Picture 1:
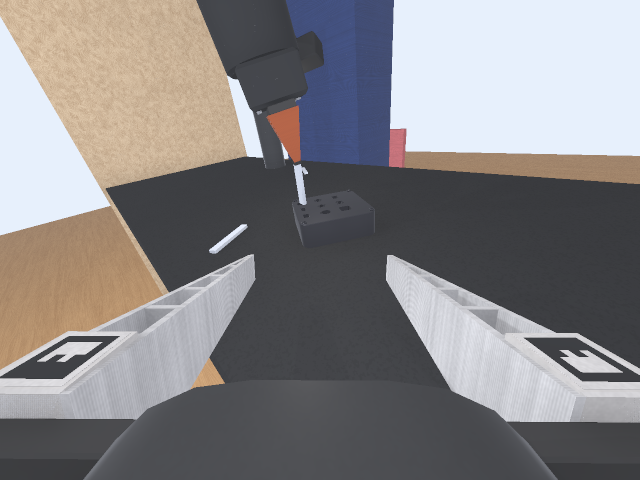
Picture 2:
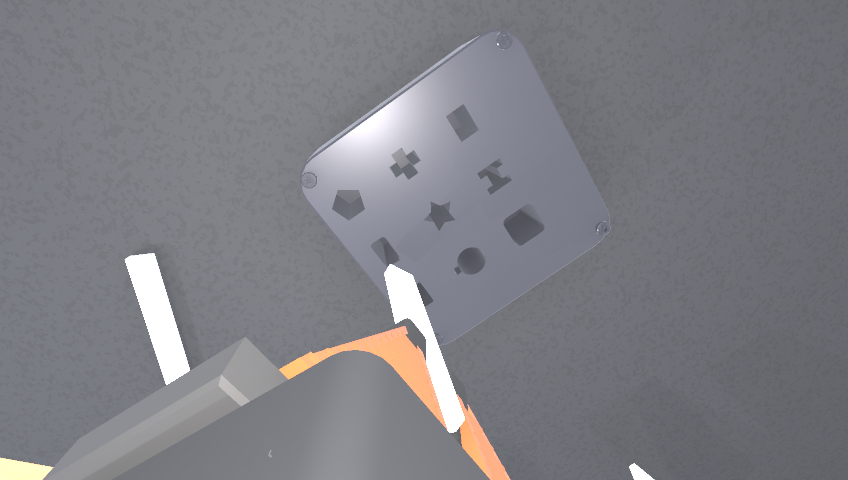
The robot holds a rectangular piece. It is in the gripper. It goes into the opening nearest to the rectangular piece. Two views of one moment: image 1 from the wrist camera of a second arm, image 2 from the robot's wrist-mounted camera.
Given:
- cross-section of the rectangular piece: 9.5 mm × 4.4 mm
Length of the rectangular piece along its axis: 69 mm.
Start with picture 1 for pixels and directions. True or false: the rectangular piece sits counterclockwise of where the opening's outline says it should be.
True.
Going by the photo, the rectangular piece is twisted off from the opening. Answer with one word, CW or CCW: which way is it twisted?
CCW
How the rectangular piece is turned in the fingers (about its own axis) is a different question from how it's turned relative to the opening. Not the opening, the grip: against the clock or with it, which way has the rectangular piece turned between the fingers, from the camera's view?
against
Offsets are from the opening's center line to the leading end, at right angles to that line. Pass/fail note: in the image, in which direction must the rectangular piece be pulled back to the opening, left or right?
Left
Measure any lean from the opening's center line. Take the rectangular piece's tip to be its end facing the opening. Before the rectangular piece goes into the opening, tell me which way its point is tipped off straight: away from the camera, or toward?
Away
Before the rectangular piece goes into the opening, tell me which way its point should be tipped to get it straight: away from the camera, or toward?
Toward
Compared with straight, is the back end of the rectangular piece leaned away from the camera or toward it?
Toward the camera
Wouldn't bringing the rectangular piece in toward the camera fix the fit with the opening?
No
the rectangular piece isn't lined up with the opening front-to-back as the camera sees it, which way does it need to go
back, away from the camera
